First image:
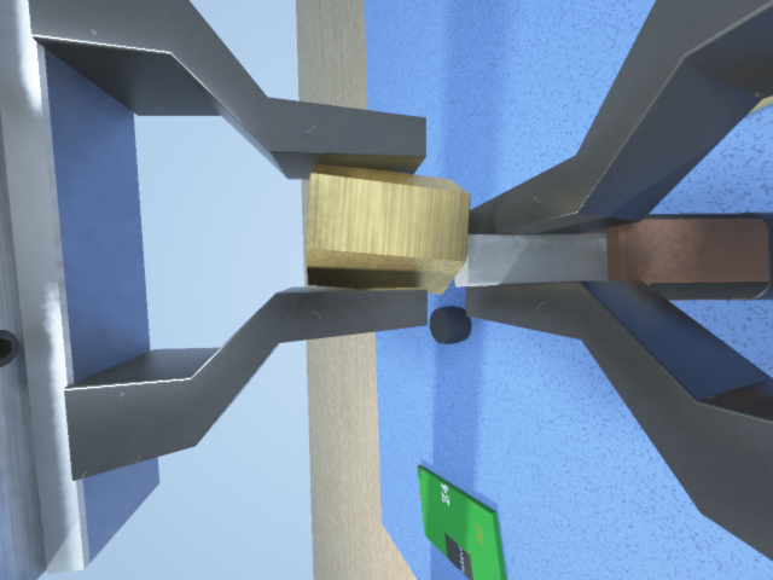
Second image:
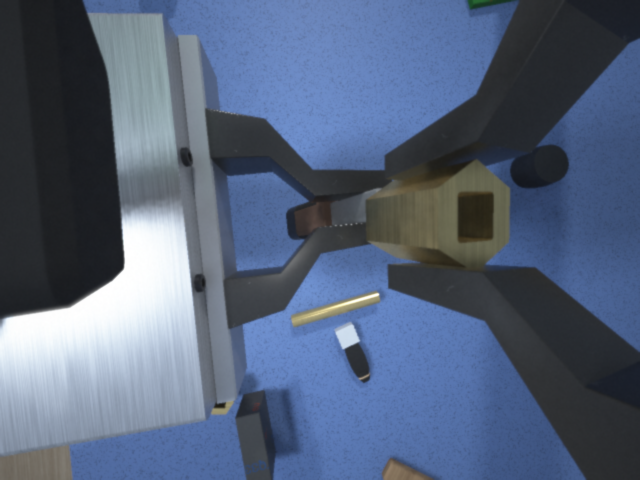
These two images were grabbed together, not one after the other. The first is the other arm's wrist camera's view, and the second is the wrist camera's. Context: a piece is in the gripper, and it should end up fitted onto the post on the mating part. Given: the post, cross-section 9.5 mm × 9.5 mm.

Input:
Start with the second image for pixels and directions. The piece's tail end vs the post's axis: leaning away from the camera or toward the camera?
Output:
Toward
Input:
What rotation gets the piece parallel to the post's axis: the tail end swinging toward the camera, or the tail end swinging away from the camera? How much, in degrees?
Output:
Away, 8 deg
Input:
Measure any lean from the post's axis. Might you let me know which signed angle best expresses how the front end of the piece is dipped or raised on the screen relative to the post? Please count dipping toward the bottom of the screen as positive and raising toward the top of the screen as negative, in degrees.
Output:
-4°
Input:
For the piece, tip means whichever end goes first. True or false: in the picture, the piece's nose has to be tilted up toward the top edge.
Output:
False
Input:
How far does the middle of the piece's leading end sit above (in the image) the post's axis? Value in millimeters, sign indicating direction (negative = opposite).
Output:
-4.7
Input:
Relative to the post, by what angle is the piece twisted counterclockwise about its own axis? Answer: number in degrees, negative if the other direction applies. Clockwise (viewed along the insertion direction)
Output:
-2
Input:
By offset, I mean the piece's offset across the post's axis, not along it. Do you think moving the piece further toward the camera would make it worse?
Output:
Yes
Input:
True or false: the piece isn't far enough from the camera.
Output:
True
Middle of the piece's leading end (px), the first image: [447, 236]
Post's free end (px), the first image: [460, 262]
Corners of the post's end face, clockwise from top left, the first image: [454, 242], [467, 233], [468, 285], [455, 286]
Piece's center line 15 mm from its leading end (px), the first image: [371, 229]
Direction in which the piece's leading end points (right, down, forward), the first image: [0.98, 0.07, 0.17]
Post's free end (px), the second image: [389, 203]
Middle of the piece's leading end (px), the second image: [394, 219]
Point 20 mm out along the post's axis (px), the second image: [449, 190]
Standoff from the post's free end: 2.9 mm
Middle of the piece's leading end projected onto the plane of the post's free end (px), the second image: [387, 220]
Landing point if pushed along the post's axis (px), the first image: [462, 236]
